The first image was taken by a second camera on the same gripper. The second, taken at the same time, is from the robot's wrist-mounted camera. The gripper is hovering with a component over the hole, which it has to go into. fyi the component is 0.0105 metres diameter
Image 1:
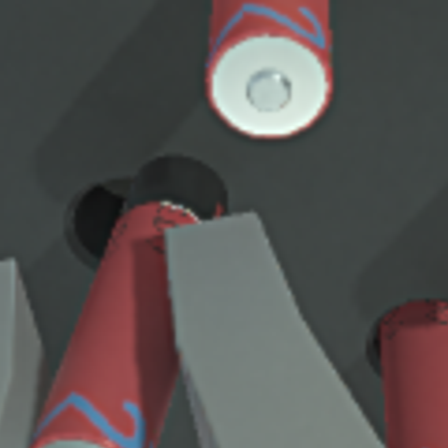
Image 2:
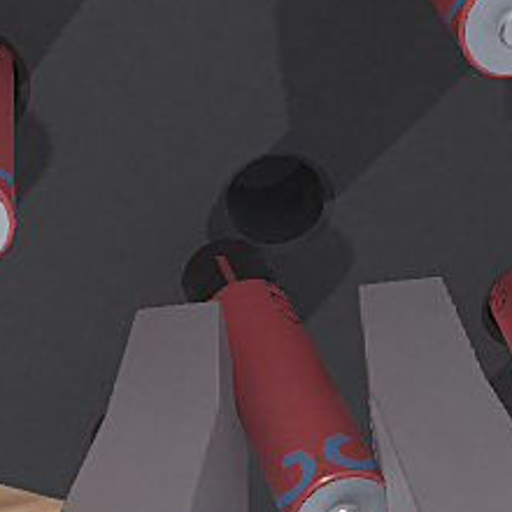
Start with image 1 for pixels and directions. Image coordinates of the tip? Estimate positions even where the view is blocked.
(180, 194)
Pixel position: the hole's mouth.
(125, 229)
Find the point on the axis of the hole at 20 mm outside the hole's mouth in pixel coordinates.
(109, 341)
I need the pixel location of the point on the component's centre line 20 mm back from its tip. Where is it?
(141, 309)
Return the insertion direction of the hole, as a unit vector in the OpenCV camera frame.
[0.06, -0.63, 0.77]
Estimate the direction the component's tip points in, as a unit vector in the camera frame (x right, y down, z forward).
[0.19, -0.63, 0.75]
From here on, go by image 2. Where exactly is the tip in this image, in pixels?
(224, 275)
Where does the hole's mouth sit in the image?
(276, 205)
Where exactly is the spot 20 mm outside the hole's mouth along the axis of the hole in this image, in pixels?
(304, 299)
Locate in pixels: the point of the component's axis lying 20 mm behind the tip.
(271, 371)
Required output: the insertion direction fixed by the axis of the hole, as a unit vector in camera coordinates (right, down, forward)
[-0.19, -0.61, 0.77]
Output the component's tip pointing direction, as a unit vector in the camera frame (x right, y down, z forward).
[-0.33, -0.58, 0.74]
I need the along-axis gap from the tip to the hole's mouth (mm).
3.7
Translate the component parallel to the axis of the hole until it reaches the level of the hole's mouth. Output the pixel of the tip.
(220, 258)
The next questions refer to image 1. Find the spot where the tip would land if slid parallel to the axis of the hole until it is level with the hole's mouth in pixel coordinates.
(182, 176)
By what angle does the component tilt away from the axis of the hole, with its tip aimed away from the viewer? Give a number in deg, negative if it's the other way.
-2
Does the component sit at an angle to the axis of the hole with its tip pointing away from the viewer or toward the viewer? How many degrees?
2 degrees toward
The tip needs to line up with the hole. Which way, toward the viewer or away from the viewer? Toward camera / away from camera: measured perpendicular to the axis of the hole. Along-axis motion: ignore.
away
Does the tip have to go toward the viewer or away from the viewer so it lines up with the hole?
away
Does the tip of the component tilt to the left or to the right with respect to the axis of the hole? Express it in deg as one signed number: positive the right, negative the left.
8
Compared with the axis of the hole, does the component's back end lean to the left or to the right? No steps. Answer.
left
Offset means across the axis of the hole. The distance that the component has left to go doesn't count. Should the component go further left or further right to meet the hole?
left
